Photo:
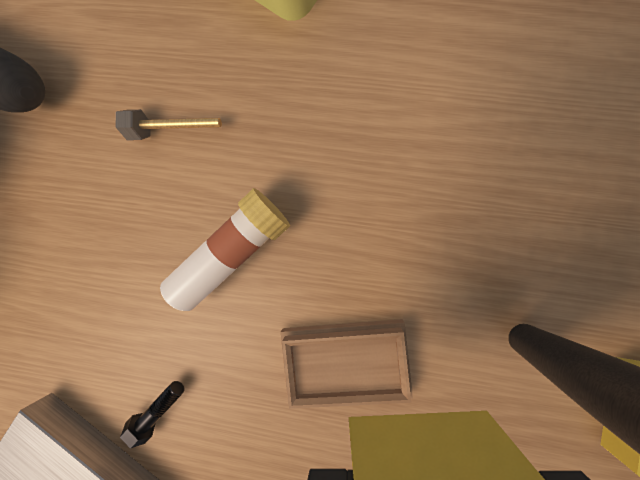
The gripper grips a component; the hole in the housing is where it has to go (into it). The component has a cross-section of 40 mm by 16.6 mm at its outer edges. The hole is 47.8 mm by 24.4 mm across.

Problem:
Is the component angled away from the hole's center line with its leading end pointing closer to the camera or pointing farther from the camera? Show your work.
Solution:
If it were straight, the component would be seen about 38° from end-on
It's seen about 41° from end-on
Its tail end leans 41 - 38 = 3° farther from the camera, so its leading end points closer to the camera
So: Closer

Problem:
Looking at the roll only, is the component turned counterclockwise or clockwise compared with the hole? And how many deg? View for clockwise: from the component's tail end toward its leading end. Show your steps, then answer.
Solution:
Across its leading end, its midline runs from (352, 441) to (484, 436)
Matched to the hole, that would run from (352, 443) to (484, 434)
So it's rolled about 2° clockwise
So: Clockwise, 2 deg

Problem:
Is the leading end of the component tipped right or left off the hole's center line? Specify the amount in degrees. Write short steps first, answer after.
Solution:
Leading end at (417, 439)
10 mm back along its center line: (430, 469)
If it were straight, that would be at (428, 468)
The difference has a component of 1.5 px right
At about 3.93 px/mm, that's 1.5 / 3.93 = 0.4 mm
Its tail end leans asin(0.4 / 10) = 2° that way, so its leading end points left
So: Left, 2 deg

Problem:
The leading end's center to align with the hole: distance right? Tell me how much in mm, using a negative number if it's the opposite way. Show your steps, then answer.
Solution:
Leading end at (417, 439), hole at (345, 371)
Gap along the axis ≈ 38.1 mm
Pushed straight in, it lands at (394, 372)
Its miss has a component of 47.6 px right
Scale that way ≈ 2.29 px/mm
Offset = 47.6 / 2.29 = 20.8 mm
So: -20.8
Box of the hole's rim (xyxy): [289, 340, 403, 401]
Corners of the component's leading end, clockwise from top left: (350, 417), (482, 411), (486, 461), (354, 466)
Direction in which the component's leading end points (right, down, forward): [0.05, -0.03, 1.00]
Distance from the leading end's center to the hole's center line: 21.1 mm
